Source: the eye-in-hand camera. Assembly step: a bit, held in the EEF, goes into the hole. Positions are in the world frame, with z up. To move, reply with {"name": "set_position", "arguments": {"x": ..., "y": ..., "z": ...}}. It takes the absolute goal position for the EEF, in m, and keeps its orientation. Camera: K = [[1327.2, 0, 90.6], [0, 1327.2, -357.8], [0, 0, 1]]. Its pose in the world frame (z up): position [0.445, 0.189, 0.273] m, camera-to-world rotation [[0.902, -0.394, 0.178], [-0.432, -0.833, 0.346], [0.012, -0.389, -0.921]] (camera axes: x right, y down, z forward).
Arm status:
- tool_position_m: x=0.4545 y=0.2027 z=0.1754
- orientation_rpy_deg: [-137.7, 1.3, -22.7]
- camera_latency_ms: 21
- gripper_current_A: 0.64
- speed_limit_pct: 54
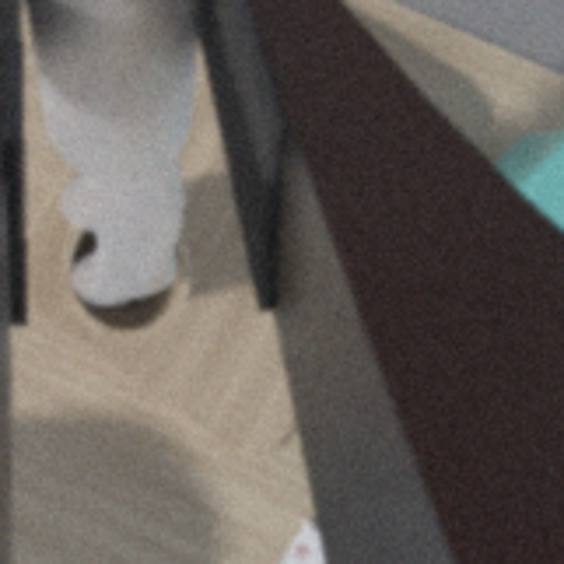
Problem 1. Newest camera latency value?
21 ms
